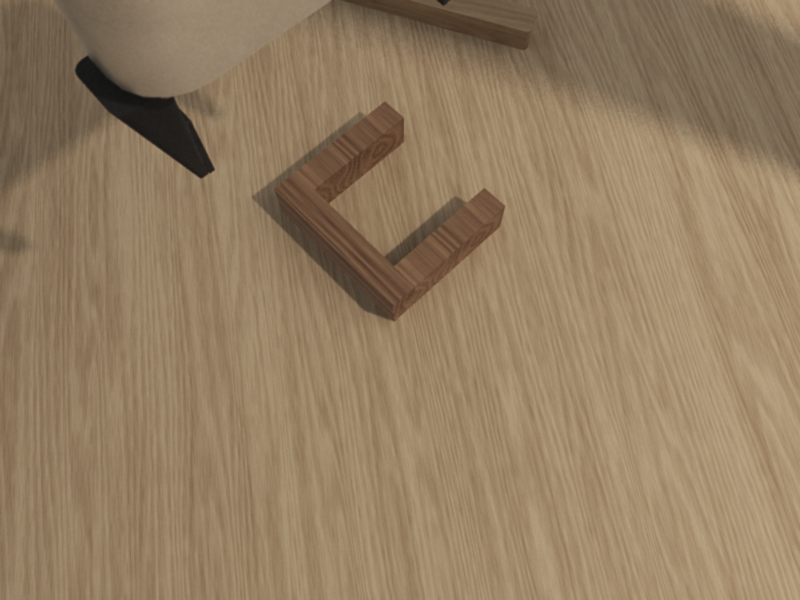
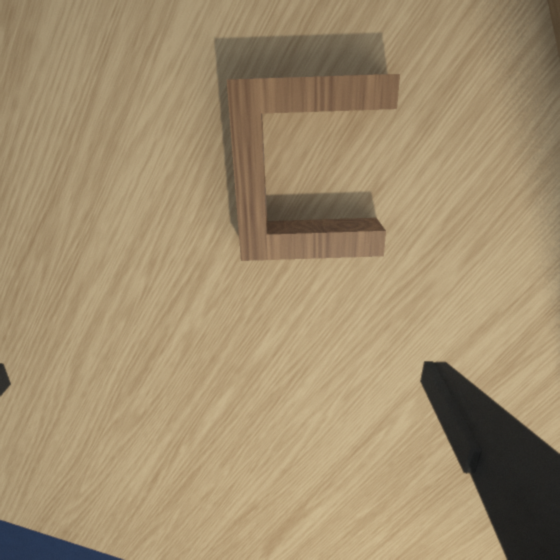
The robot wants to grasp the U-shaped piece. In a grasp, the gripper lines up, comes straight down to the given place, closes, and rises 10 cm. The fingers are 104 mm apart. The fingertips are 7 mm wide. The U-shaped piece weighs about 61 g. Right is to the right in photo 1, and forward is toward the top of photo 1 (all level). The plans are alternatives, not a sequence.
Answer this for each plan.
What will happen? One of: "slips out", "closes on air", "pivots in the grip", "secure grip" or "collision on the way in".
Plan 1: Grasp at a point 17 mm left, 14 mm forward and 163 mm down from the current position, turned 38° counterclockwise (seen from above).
collision on the way in
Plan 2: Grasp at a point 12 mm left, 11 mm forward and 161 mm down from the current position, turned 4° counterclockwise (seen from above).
secure grip
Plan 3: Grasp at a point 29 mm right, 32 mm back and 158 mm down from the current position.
closes on air
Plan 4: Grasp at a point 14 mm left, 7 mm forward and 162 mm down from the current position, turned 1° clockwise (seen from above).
secure grip
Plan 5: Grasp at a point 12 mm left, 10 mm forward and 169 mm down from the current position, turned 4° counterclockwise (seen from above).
secure grip
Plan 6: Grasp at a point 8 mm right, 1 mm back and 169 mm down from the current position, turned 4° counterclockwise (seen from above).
secure grip
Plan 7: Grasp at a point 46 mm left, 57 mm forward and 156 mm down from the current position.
closes on air
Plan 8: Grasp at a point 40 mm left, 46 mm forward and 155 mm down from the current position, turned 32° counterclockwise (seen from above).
slips out
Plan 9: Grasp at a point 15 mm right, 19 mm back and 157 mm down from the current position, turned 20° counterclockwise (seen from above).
secure grip
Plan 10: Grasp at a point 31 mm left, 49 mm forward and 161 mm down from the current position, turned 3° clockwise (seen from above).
collision on the way in
